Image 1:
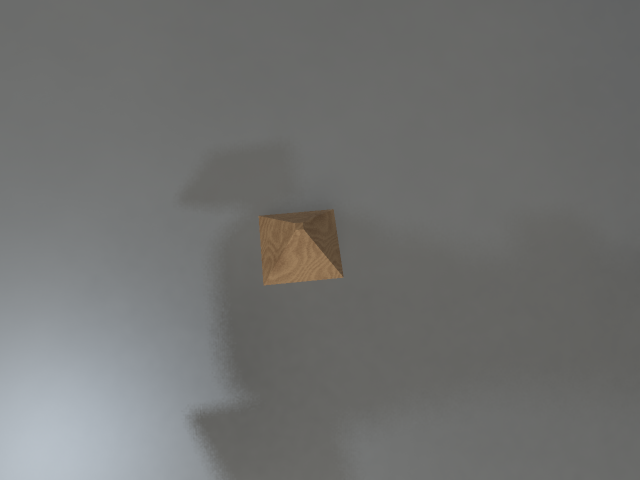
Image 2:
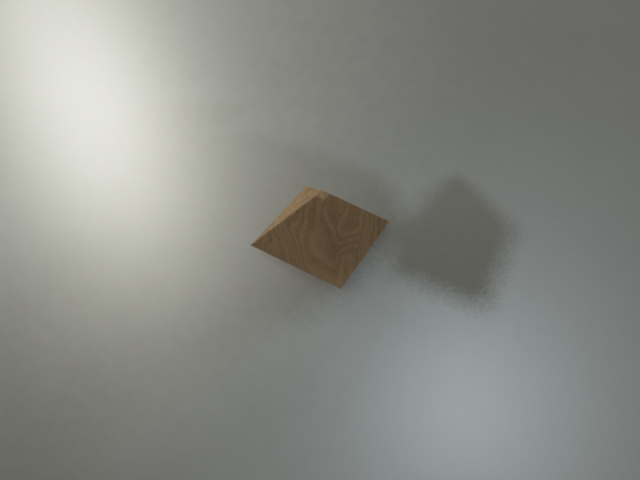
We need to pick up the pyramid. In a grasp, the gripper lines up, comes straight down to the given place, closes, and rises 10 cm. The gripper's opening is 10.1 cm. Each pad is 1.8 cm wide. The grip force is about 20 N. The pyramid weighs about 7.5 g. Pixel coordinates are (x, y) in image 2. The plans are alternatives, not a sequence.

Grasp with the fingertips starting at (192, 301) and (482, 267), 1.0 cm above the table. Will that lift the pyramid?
No.

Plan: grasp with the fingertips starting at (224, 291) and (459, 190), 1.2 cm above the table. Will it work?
No.
